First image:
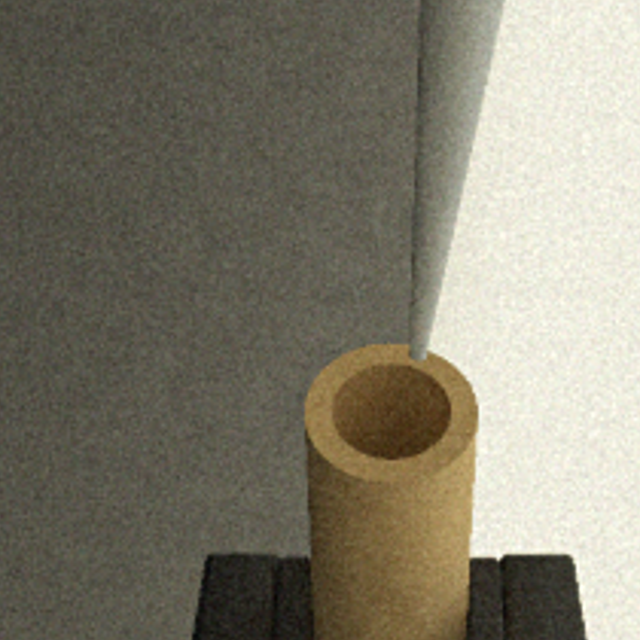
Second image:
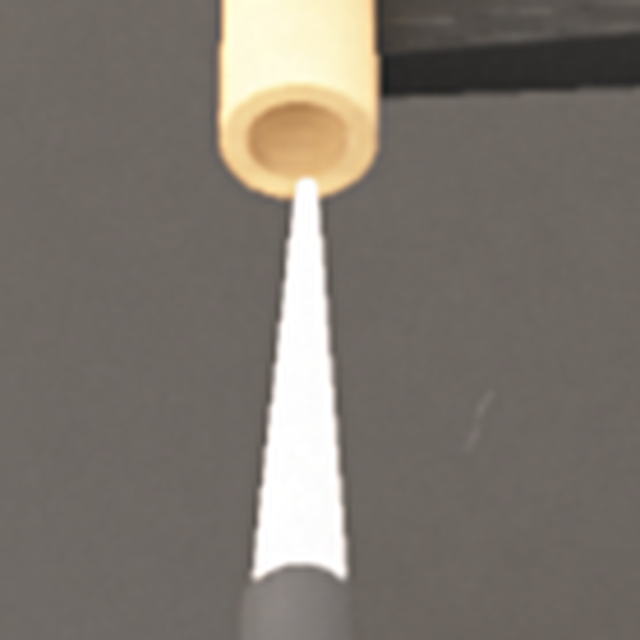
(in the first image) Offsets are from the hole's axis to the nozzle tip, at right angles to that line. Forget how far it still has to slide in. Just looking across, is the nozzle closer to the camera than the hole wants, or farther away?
closer
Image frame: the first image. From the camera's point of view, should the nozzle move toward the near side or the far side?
Toward the far side.
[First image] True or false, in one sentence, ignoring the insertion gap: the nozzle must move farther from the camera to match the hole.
True, it must move farther from the camera.
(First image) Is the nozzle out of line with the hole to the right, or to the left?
right
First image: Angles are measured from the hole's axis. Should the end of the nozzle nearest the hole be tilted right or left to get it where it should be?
right
